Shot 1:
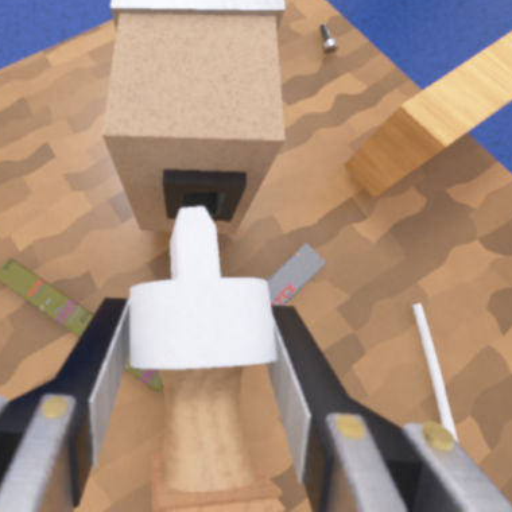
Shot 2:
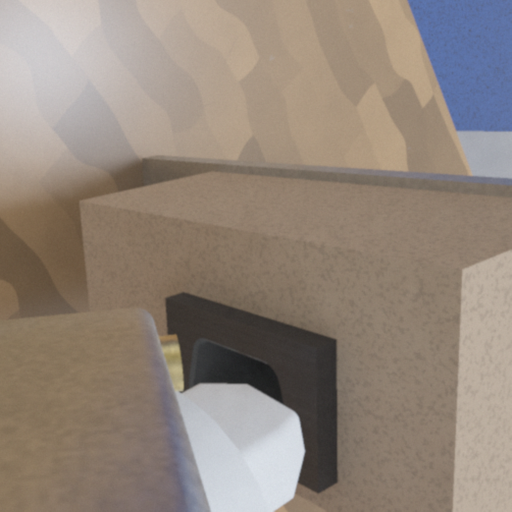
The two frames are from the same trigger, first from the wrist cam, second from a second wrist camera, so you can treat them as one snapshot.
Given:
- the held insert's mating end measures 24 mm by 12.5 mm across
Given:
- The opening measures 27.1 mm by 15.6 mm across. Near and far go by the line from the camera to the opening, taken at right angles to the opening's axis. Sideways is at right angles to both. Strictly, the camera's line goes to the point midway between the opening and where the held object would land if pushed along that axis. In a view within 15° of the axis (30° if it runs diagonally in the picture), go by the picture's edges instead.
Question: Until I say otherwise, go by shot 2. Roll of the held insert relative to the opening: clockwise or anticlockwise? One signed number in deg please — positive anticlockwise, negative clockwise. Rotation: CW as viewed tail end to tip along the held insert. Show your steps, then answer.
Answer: Across its tip, its midline runs from x=237, y=396 to x=304, y=437
Matched to the opening, that would run from x=237, y=401 to x=304, y=432
So it's rolled about 8° clockwise
Answer: -8

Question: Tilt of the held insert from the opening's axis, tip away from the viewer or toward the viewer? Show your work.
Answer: If it were straight, the held insert would be seen about 50° from end-on
It's seen about 53° from end-on
Its tail end leans 53 - 50 = 3° away from the viewer, so its tip points toward the viewer
Answer: Toward

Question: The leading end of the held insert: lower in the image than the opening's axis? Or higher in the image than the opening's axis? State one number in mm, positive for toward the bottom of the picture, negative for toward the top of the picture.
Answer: +7.6

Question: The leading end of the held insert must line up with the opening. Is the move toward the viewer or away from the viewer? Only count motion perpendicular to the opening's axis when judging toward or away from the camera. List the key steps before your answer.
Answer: Shot 2: tip at x=269, y=415, opening at x=234, y=386
Shot 1: tip at x=189, y=214, opening at x=201, y=204
Let g be the gap along the axis, d the offset away from shot 2's camera, and s the offset downward in shot 2
s ≈ 7.6 mm
In shot 2 it looks -3.3 mm out along the axis: 0.78 g + 0.63 d - 0.02 s = -3.3
In shot 1 it looks -4.1 mm across the axis (right is positive): 0.56 d + 0.83 s = -4.1
Solving: g = 11.0 mm, d = -18.6 mm
Answer: Away

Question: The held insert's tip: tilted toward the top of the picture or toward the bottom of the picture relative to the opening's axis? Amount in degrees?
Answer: Up, 4 degrees

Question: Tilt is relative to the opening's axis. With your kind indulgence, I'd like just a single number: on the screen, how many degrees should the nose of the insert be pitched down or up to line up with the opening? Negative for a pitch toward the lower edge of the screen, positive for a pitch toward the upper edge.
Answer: -4°
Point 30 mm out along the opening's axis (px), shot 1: x=199, y=278
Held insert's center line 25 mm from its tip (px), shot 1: x=194, y=287
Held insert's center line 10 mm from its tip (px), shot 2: x=229, y=439
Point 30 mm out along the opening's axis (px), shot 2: x=120, y=435
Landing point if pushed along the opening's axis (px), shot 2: x=310, y=396
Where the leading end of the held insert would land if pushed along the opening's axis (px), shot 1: x=190, y=185
